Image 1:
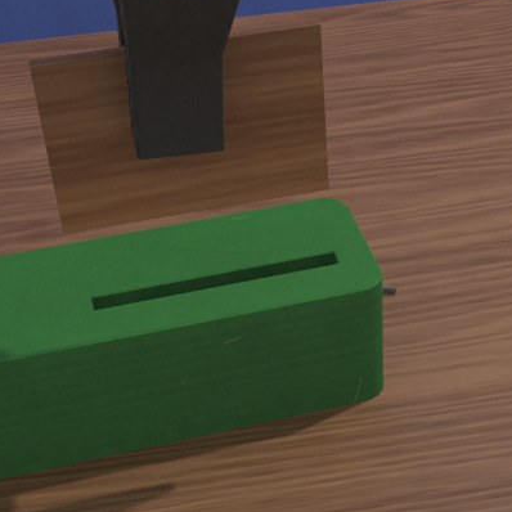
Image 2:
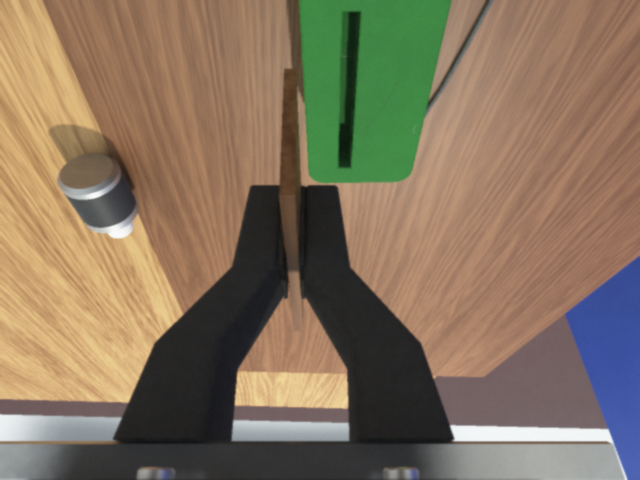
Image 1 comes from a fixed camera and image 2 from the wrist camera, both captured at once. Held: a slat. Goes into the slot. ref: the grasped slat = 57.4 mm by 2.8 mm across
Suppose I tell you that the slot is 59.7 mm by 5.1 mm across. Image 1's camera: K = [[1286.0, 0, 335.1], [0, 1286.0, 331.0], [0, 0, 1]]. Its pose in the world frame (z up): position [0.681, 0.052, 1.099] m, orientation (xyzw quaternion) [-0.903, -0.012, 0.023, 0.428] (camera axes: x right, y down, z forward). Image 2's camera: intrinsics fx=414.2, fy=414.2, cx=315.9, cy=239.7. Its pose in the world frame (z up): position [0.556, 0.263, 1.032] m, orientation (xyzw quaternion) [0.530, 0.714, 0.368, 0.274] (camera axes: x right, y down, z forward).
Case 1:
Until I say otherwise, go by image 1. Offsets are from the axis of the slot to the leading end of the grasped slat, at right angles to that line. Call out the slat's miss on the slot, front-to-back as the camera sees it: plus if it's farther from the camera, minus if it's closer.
-16.7 mm
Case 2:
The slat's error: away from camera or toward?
Toward the camera.
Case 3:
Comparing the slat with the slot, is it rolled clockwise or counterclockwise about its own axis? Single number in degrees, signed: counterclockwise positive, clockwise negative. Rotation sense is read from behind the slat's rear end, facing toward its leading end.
-1
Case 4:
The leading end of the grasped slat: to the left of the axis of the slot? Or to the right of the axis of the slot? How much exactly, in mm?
Left, 2.4 mm
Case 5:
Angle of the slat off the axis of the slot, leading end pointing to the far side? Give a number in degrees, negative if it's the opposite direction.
-1
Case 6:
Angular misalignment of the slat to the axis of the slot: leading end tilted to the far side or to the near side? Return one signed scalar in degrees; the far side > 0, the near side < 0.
-1
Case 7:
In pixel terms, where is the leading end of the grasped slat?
(197, 208)
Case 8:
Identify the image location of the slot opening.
(216, 279)
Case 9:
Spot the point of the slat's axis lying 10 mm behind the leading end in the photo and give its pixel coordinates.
(192, 167)
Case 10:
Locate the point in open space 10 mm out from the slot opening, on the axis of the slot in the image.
(212, 245)
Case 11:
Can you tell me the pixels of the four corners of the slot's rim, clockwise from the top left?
(90, 297), (333, 251), (338, 262), (93, 309)
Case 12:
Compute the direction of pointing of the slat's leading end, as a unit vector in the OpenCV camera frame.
[0.04, 0.79, 0.61]
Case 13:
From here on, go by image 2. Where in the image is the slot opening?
(347, 103)
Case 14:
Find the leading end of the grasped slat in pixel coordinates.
(295, 161)
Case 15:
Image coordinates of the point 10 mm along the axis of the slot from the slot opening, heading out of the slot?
(348, 123)
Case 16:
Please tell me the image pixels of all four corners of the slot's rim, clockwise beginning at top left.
(342, 12), (360, 11), (351, 167), (338, 168)
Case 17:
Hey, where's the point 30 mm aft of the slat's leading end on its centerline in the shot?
(294, 249)
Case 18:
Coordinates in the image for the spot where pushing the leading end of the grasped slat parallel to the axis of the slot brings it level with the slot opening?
(298, 92)
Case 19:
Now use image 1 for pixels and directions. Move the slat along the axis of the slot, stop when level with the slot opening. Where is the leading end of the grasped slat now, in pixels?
(211, 323)
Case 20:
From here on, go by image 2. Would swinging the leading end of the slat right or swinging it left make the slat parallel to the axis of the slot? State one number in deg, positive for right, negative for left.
1
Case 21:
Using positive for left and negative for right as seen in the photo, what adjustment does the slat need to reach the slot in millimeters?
-16.2 mm
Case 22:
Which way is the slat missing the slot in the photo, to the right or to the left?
It's missing it to the left.
